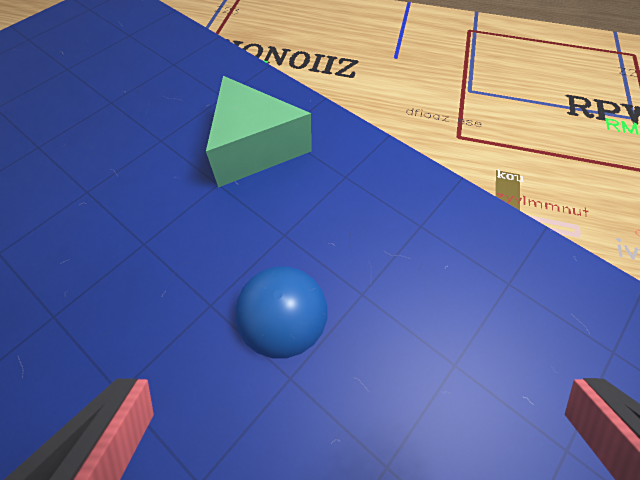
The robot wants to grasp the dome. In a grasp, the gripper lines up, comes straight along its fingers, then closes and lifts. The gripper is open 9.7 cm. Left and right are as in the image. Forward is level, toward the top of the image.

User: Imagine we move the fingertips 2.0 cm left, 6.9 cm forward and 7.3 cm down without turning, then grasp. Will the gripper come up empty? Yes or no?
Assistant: Yes

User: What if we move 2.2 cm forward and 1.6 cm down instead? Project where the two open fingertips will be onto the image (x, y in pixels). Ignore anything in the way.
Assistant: [187, 325] and [514, 325]
